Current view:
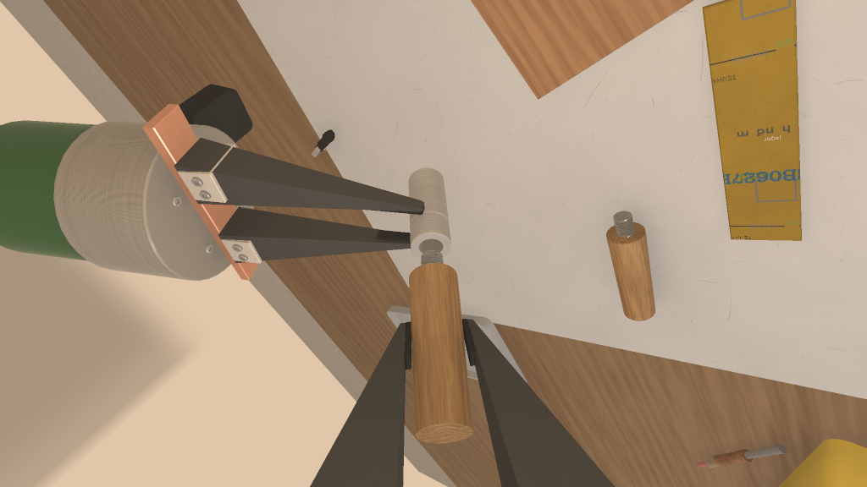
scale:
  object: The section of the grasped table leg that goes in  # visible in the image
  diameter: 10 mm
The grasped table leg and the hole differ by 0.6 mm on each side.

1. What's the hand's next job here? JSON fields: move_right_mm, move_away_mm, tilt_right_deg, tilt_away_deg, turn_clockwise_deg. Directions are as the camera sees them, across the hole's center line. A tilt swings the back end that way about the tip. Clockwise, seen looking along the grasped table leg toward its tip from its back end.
{"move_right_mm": 0.0, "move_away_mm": 0.0, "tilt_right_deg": 0, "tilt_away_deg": 0, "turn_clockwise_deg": 0}
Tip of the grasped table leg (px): (431, 256)
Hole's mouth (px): (431, 247)
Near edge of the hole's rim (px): (430, 239)
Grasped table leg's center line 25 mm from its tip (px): (435, 303)
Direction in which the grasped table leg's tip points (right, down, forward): [-0.06, -0.74, 0.67]
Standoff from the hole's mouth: 5.7 mm
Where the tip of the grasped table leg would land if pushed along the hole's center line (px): (431, 247)
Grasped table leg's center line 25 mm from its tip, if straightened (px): (435, 303)
